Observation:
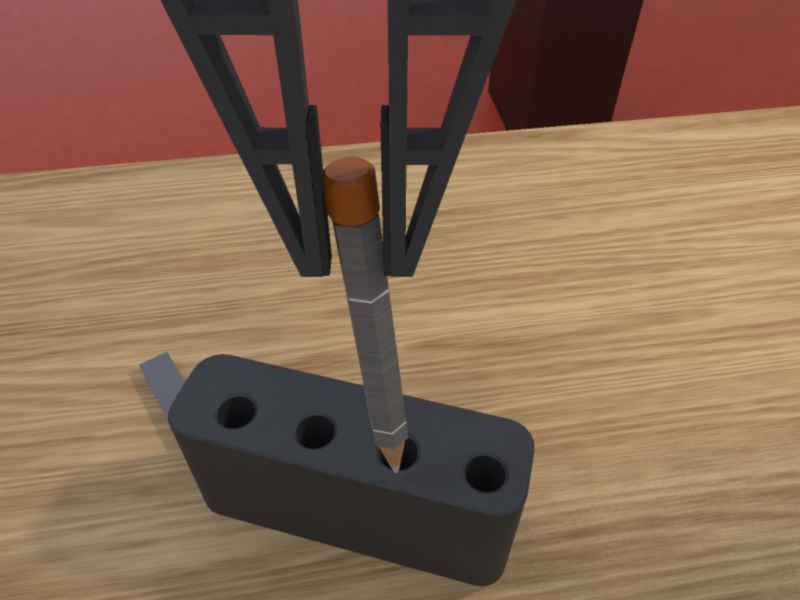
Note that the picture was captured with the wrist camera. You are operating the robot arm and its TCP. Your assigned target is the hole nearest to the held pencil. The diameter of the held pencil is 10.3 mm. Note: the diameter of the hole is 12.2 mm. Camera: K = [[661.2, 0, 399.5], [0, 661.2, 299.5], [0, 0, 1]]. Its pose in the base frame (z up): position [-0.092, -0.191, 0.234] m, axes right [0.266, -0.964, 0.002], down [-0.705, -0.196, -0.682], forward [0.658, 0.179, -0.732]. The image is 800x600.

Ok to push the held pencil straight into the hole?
Not yet. Tilt the held pencil's top 5° right and 4° towards the camera, pivoting on its leading end. Move the held pencil 9.1 mm away from the camera. Then push it straight in.

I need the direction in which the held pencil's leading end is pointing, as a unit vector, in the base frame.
[-0.04, -0.10, -0.99]

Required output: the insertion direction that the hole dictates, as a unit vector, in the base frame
[0.00, 0.00, -1.00]

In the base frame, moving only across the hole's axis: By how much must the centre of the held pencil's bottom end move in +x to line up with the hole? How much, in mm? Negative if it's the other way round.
8.9

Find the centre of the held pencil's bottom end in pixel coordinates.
(396, 471)

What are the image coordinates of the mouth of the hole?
(398, 450)

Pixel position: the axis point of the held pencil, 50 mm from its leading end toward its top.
(377, 357)

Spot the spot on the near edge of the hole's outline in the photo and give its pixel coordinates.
(398, 468)

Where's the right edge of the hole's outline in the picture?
(418, 450)

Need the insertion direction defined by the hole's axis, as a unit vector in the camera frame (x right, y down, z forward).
[0.00, 0.68, 0.73]

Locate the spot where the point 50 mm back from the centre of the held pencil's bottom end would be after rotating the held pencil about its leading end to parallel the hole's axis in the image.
(395, 367)

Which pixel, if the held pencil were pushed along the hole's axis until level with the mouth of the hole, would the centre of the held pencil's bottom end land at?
(396, 477)
